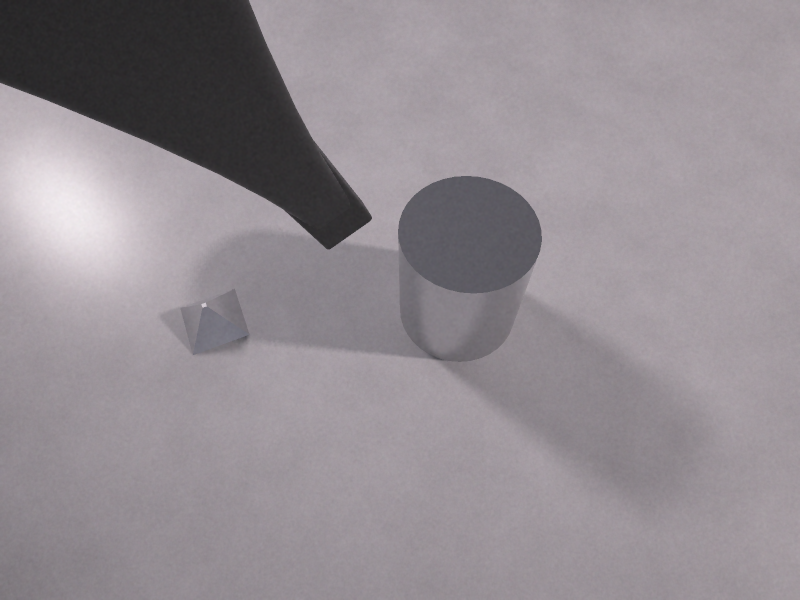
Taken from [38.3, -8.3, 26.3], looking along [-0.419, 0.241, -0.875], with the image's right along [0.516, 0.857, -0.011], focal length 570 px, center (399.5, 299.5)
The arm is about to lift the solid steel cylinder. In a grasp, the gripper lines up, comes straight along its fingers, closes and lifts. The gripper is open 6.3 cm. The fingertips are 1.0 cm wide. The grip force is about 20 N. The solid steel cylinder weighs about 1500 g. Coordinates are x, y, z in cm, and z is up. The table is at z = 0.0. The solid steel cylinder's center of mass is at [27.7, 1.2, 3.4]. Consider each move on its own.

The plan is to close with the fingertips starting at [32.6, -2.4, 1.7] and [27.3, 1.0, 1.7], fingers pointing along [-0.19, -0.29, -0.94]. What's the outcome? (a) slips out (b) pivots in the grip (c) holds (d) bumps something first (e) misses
d

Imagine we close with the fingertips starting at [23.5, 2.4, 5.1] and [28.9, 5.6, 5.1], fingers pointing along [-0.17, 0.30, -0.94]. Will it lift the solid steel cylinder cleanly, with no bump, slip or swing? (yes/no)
no
